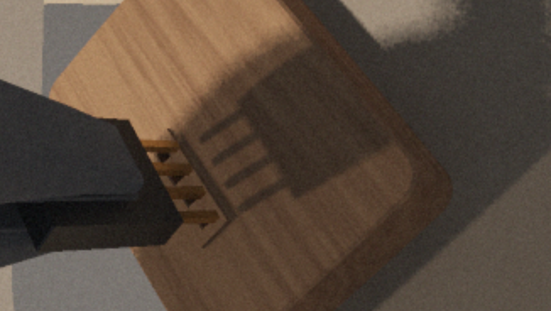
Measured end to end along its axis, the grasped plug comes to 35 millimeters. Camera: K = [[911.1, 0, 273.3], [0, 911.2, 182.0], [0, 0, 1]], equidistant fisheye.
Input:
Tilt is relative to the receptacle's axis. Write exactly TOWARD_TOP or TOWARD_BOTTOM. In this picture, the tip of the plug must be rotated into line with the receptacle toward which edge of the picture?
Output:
TOWARD_BOTTOM
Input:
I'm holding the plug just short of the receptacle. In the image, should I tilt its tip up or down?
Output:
Down
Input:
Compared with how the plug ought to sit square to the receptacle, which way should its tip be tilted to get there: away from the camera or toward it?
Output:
Away from the camera
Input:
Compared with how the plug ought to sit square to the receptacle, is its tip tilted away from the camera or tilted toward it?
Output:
Toward it
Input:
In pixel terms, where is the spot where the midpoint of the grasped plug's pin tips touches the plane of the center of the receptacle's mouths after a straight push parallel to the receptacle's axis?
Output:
x=201, y=182
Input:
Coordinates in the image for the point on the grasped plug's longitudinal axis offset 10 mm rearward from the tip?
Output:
x=150, y=180
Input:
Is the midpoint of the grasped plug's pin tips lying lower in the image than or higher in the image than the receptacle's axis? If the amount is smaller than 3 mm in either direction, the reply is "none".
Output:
none
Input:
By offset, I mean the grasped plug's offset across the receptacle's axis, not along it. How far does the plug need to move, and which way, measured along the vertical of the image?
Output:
1.4 mm toward the bottom
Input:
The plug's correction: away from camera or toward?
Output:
Away from the camera.
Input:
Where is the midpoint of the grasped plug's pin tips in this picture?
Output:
x=195, y=181
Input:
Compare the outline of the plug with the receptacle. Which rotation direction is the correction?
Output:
Counterclockwise
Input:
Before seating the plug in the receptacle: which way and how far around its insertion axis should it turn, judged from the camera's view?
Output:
counterclockwise 4°
